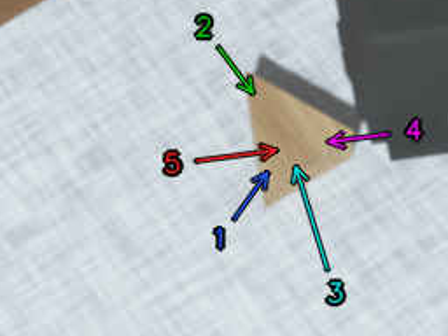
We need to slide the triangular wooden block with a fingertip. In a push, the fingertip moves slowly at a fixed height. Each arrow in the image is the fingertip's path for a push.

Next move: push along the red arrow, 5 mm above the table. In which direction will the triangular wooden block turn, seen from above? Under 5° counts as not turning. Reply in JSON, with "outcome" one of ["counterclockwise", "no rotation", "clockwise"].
{"outcome": "no rotation"}
